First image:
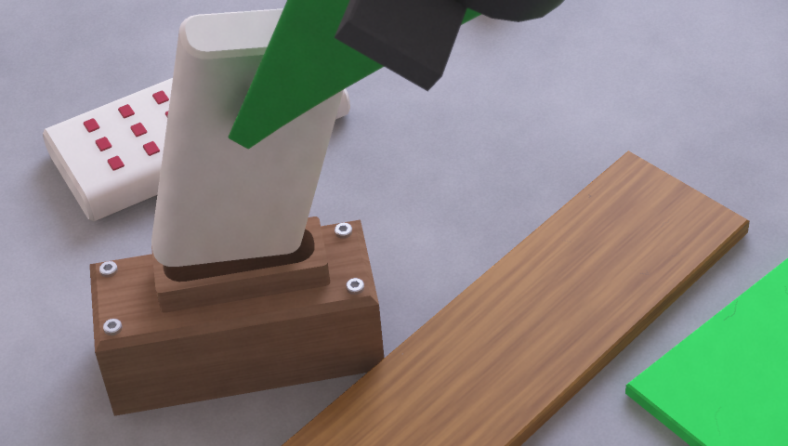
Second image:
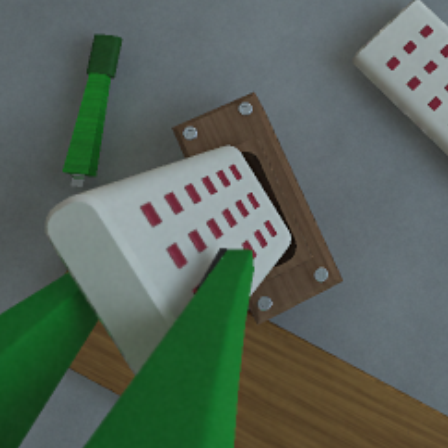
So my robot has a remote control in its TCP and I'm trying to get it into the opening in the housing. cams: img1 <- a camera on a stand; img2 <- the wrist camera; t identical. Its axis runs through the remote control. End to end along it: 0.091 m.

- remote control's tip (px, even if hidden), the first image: (226,242)
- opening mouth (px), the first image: (238,253)
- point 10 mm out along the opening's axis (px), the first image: (234,228)
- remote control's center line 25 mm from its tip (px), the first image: (237,191)
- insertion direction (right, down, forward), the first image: [0.06, 0.68, 0.73]
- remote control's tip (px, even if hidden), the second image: (250,200)
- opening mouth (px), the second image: (258,208)
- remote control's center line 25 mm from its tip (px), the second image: (227,217)
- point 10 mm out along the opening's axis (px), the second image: (254,205)
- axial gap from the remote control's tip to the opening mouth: 6.2 mm
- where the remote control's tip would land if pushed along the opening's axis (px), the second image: (252,202)
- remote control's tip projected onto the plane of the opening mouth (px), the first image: (229,258)
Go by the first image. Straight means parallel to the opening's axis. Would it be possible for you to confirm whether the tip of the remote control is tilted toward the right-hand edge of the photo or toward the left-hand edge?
It is tilted toward the left-hand edge.
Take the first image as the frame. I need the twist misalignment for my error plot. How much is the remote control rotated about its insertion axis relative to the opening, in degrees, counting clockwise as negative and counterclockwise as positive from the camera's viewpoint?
5°
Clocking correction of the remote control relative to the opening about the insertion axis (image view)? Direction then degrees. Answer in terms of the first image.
CW 5 deg
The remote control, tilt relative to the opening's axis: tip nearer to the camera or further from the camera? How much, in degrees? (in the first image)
13° further
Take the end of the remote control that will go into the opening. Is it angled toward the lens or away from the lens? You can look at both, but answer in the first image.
Away from the lens
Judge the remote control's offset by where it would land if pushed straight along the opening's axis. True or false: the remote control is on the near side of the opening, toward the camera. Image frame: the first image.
True
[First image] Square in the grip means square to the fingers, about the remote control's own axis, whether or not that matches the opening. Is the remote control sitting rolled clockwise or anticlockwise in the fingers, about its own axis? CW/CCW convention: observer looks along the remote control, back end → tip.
anticlockwise
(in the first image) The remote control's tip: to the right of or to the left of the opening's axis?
left
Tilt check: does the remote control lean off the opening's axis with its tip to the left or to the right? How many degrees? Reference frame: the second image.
6° right
